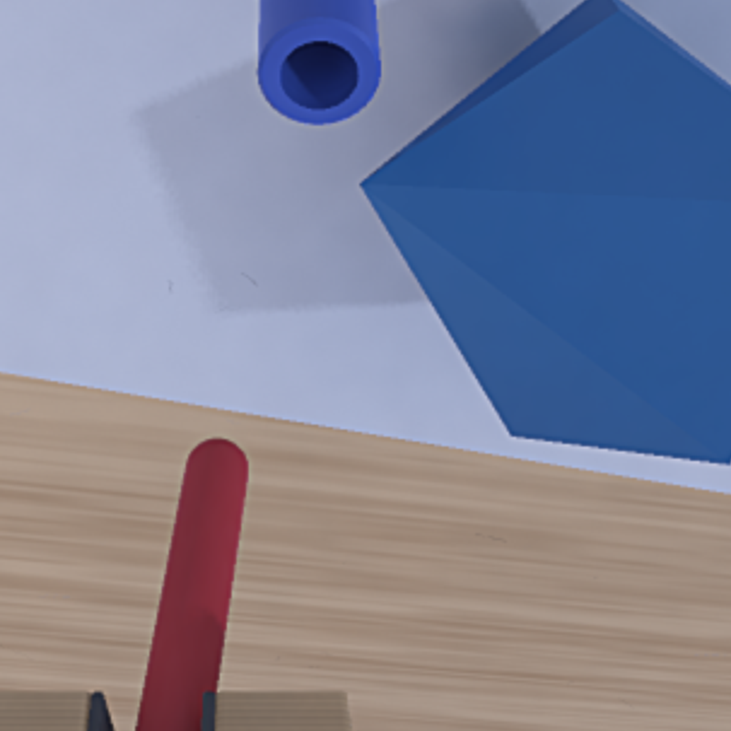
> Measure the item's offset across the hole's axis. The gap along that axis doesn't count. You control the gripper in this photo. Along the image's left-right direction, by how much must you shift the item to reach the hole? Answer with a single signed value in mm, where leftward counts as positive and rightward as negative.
-8 mm
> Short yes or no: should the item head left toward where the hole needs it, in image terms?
No
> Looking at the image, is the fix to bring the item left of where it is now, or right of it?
The fix is to bring it right.
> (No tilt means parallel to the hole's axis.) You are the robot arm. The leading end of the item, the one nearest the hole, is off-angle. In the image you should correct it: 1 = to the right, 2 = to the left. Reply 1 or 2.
2
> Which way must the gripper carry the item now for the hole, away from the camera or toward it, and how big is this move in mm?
Toward the camera, 21 mm.
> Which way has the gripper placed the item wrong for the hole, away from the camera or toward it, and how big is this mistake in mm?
Away from the camera, 21 mm.
